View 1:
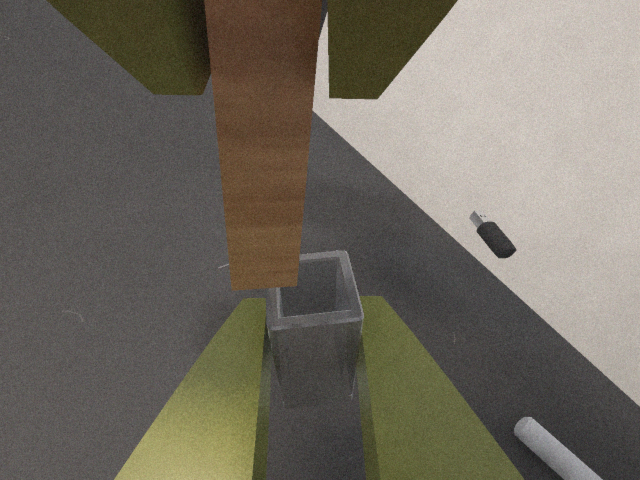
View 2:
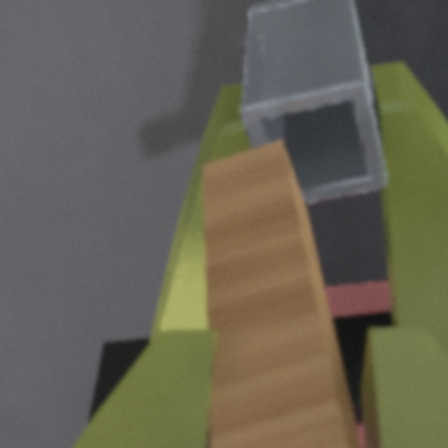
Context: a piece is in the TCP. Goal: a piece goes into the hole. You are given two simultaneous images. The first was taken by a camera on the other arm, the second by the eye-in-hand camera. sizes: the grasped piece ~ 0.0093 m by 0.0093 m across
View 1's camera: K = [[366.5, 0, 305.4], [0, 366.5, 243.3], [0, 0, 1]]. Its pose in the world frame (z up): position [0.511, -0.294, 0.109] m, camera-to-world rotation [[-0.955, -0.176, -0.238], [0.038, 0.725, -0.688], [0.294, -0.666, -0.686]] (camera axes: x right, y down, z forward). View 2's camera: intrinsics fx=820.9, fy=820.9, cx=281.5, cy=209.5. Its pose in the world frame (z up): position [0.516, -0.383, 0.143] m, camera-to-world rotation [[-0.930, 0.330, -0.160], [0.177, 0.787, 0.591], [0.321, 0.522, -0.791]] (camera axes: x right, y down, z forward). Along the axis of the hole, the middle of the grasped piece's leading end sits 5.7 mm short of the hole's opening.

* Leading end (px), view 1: (262, 265)
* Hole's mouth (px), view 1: (310, 285)
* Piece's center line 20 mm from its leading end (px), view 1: (261, 144)
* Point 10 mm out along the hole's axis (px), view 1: (309, 242)
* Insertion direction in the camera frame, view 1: [0.03, 0.70, 0.71]
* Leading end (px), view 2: (255, 186)
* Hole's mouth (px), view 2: (316, 150)
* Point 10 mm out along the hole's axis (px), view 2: (319, 198)
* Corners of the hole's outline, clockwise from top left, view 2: (261, 121), (351, 101), (369, 177), (283, 195)
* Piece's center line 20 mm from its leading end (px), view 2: (269, 295)
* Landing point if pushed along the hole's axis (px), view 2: (256, 160)
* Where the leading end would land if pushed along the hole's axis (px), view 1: (266, 287)
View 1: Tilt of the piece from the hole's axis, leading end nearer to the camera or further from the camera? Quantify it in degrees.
2 deg nearer
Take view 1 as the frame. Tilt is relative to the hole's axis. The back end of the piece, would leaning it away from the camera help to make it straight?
No
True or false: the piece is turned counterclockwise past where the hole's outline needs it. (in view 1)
True
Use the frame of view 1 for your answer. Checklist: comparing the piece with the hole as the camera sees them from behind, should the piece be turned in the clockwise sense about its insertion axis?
Yes
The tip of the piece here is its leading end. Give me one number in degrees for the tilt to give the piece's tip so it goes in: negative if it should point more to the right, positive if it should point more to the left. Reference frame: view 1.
-6°
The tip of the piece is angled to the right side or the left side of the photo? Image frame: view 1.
It is angled to the left side.
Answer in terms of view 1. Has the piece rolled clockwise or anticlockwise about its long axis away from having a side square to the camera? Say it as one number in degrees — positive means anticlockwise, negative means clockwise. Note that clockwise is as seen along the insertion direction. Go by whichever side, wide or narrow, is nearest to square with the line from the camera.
4
